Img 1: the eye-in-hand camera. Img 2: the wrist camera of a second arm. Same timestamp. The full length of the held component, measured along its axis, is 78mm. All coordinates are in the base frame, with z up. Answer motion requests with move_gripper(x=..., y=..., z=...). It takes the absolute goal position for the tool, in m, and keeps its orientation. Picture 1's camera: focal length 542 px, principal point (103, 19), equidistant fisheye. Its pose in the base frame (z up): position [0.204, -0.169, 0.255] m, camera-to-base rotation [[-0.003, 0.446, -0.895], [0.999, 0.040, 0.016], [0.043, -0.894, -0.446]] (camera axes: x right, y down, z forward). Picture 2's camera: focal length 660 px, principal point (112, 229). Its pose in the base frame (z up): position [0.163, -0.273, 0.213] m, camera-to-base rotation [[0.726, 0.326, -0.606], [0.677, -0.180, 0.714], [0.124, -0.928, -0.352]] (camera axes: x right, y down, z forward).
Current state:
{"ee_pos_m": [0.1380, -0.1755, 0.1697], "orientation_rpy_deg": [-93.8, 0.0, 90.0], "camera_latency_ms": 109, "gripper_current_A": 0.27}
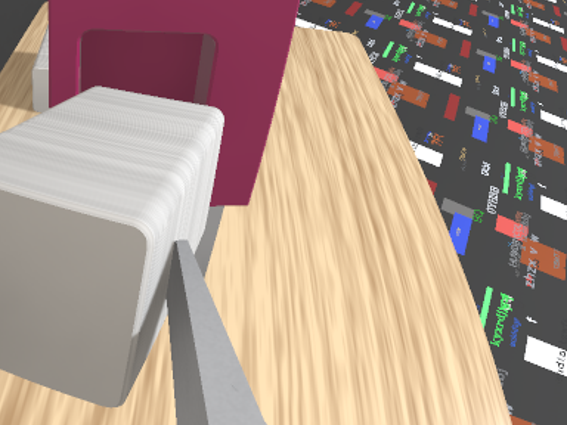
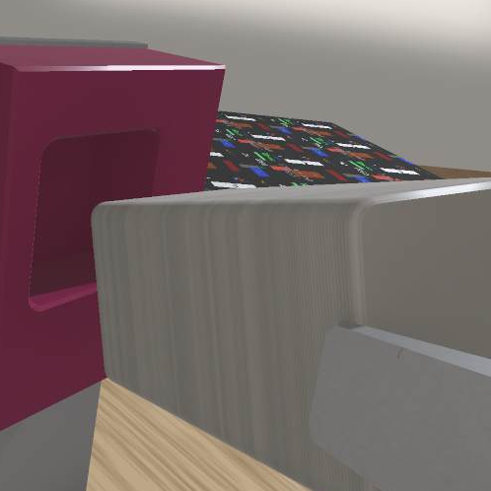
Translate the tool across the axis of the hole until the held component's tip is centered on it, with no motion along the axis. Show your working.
Now at [0.1380, -0.1755, 0.1697]
Move by [0.0000, 0.0001, 0.0080]
x: 0.1380 + 0.0000 = 0.1380
y: -0.1755 + 0.0001 = -0.1754
z: 0.1697 + 0.0080 = 0.1777
=> move_gripper(x=0.1380, y=-0.1754, z=0.1777)
